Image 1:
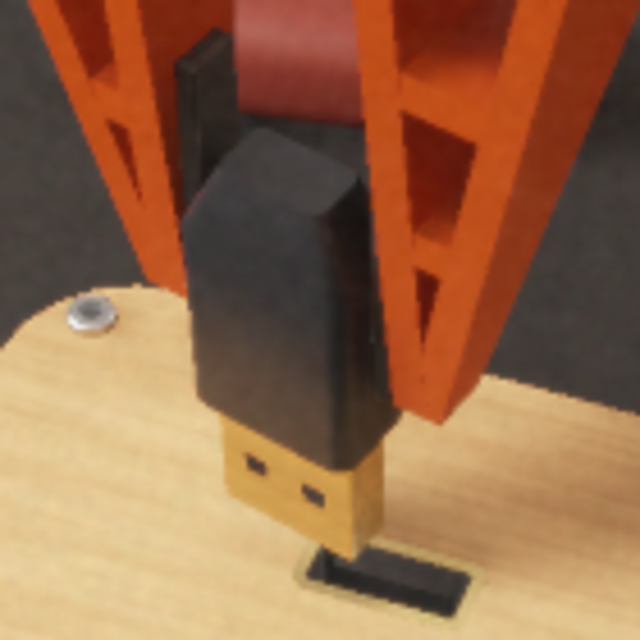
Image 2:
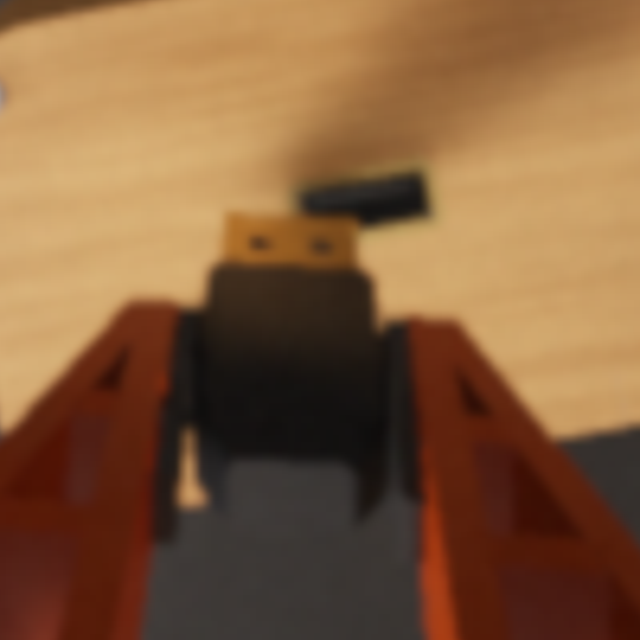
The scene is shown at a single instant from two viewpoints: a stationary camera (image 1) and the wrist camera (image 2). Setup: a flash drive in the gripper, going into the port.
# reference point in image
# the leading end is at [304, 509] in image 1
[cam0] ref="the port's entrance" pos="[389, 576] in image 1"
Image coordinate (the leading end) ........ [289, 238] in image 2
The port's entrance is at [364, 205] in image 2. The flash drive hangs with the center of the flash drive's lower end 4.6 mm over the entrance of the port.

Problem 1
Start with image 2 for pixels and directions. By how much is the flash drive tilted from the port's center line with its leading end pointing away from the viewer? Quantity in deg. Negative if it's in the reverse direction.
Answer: -1
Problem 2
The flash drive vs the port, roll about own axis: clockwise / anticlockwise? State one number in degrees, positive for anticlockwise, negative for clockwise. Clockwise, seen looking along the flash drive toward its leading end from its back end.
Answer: -14
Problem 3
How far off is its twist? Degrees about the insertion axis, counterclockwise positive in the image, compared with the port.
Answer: -14
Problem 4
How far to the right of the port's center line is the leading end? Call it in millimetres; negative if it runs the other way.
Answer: -7.0
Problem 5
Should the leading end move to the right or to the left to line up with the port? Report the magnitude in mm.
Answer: 7.0 mm right
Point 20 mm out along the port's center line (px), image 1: [387, 400]
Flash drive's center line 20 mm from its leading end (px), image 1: [296, 332]
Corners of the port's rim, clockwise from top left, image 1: [326, 533], [474, 575], [453, 621], [303, 578]
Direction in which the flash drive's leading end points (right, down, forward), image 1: [-0.03, 0.68, 0.73]
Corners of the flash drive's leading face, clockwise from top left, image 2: [223, 210], [356, 217], [355, 266], [222, 259]
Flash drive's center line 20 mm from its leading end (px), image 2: [290, 364]
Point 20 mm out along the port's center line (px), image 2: [373, 317]
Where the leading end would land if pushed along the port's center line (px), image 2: [289, 214]
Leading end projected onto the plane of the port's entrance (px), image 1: [306, 548]
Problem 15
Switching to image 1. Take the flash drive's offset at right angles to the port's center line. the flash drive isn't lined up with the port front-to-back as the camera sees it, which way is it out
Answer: back, away from the camera
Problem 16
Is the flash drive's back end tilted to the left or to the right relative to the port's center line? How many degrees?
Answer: 0°
